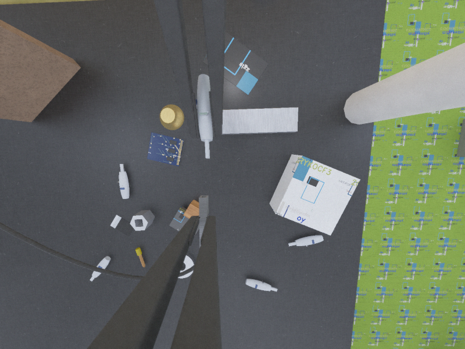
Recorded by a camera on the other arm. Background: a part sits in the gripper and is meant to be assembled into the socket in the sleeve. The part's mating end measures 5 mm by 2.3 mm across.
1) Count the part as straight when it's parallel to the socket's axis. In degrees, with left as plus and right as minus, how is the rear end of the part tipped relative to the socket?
+2°
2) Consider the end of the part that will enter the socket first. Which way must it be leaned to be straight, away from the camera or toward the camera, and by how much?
Away from the camera, 6°
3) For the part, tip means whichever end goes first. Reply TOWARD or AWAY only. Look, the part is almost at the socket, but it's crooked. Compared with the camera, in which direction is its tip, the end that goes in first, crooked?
TOWARD
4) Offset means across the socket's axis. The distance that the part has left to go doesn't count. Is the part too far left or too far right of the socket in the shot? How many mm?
Right, 3.3 mm
